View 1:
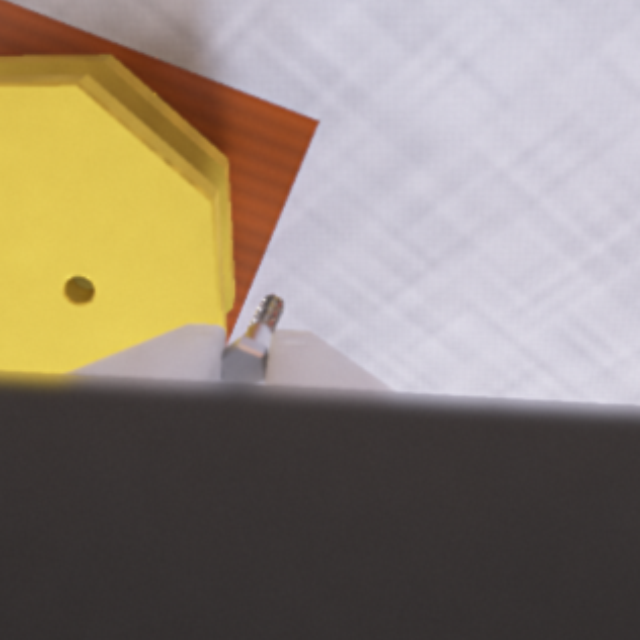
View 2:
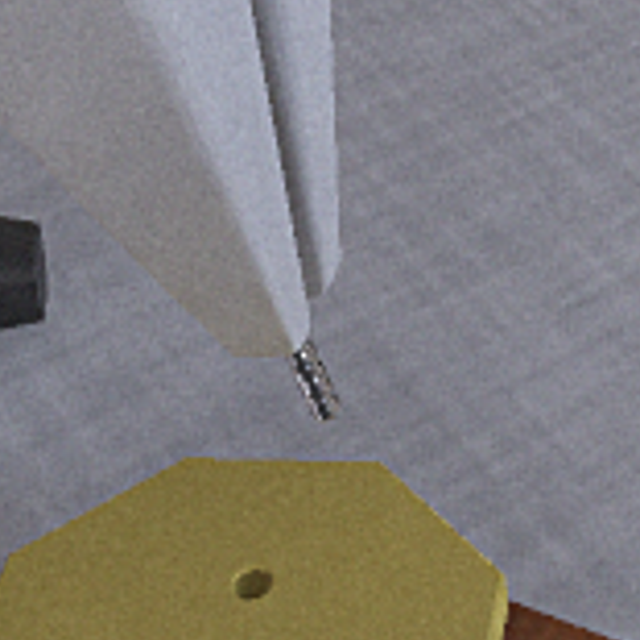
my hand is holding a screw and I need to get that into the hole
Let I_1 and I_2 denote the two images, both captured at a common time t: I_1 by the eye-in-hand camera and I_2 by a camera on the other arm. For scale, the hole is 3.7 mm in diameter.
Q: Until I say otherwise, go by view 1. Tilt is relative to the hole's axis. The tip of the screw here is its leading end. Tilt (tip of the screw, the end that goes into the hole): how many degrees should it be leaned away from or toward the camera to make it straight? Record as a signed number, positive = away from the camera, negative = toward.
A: -6°
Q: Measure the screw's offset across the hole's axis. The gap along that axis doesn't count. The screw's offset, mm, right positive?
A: 22.3 mm
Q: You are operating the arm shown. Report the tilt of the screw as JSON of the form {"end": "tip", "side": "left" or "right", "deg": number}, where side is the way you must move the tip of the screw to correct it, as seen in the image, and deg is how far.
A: {"end": "tip", "side": "left", "deg": 9}
